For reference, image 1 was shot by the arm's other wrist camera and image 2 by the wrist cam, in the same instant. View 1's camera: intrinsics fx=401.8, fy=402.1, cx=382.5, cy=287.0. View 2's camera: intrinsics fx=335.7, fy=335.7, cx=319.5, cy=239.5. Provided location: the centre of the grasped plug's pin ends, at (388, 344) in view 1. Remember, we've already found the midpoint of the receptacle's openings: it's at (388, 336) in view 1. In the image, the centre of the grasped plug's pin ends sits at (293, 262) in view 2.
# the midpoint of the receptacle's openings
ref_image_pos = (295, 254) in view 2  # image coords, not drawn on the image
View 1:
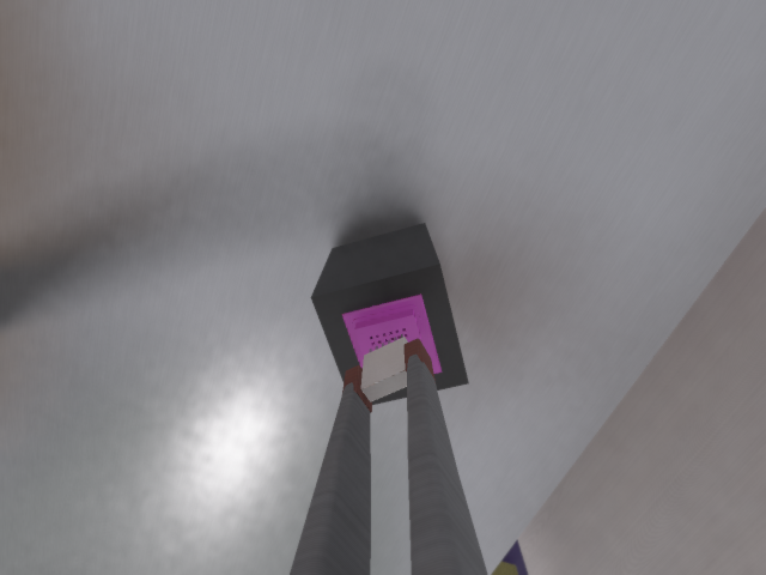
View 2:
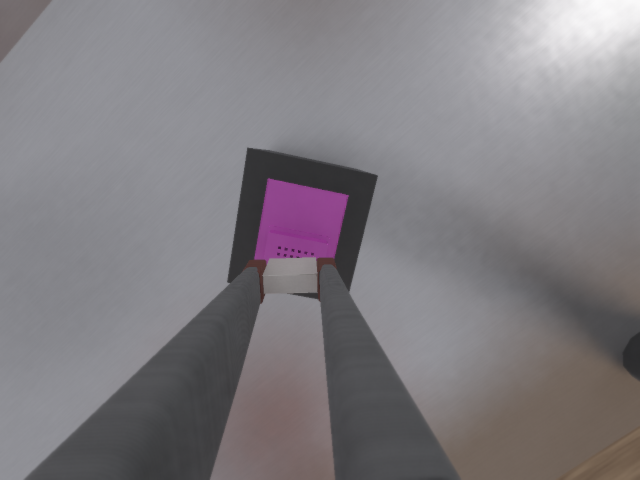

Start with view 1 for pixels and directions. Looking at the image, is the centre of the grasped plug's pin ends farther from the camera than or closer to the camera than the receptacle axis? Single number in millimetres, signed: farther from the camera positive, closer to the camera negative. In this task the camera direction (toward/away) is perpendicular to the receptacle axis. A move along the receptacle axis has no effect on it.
-1.2

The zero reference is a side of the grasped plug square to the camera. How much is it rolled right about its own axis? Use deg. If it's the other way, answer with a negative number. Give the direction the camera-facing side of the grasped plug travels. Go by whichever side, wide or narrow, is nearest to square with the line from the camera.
-28

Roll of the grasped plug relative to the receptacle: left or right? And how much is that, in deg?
left, 13°

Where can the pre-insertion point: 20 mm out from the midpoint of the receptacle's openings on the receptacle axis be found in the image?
(388, 358)

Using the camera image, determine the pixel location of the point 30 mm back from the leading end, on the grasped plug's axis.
(388, 383)

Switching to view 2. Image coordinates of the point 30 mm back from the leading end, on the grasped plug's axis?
(290, 282)

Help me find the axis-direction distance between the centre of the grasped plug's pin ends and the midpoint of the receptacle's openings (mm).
10.0 mm

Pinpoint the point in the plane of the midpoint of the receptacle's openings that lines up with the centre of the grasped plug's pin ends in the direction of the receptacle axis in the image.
(294, 256)

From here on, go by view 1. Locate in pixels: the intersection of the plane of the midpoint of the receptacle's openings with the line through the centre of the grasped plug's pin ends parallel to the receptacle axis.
(388, 334)
